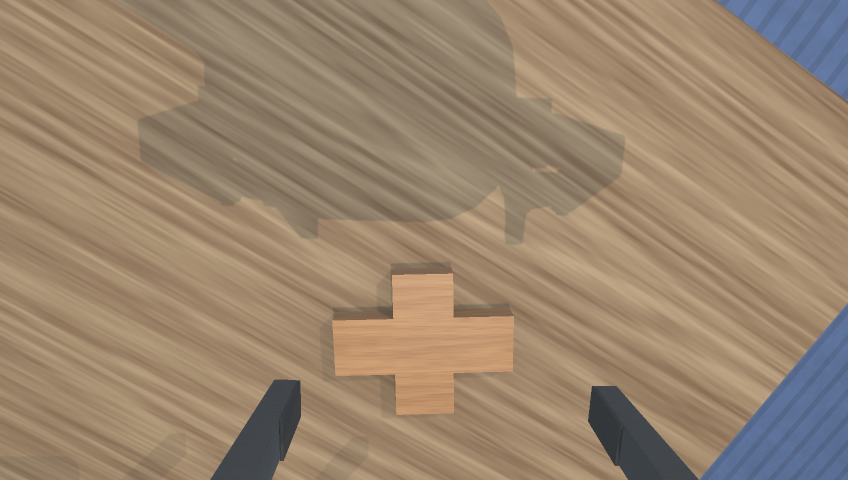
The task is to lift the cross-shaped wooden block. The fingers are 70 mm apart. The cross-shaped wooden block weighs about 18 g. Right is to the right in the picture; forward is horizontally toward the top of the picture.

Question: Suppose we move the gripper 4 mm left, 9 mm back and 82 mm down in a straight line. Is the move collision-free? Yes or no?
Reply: Yes
